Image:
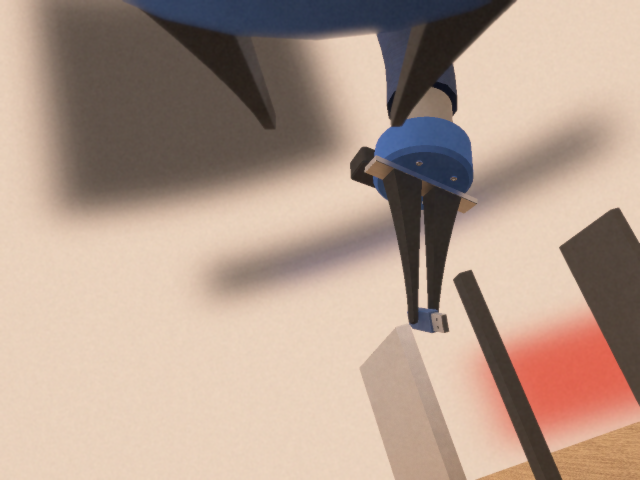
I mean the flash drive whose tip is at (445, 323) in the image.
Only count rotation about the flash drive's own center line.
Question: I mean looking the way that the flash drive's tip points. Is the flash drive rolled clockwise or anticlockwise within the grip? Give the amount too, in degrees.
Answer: 27.8° clockwise
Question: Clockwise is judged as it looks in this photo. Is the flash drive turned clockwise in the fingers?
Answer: No
